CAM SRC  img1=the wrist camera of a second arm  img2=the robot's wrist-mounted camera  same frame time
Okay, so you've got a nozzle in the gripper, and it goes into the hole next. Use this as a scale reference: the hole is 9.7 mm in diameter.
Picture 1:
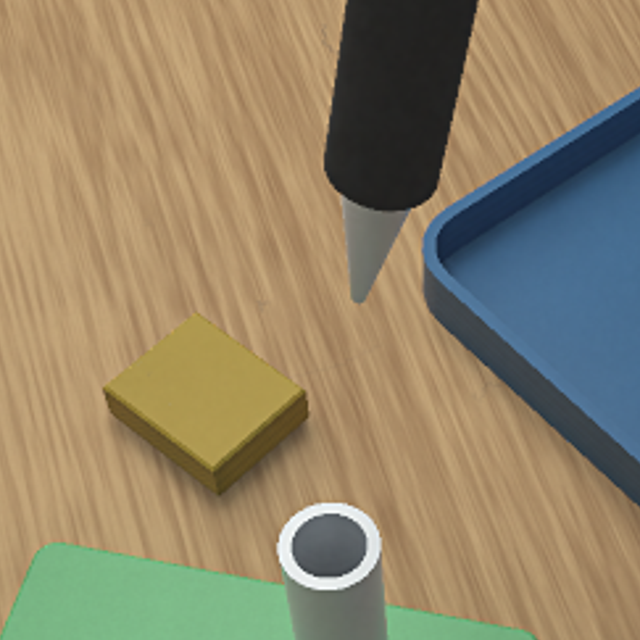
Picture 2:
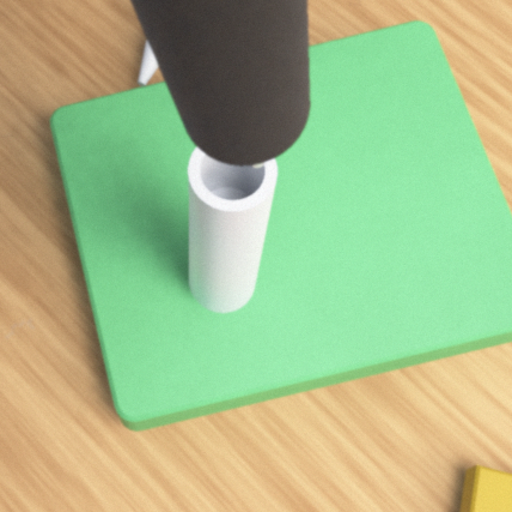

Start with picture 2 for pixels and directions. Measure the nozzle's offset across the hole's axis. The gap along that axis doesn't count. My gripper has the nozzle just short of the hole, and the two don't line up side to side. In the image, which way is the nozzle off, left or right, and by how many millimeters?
Right, 2.9 mm
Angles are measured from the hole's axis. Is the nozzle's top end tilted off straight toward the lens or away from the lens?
Toward the lens, 9 degrees.
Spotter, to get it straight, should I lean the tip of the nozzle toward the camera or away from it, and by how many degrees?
Toward the camera, 9°
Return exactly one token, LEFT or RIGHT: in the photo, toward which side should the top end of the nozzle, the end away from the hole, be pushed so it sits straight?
RIGHT
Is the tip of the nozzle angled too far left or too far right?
Too far right
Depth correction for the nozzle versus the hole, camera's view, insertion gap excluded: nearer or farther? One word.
farther
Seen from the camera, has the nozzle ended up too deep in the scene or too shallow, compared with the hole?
Too shallow
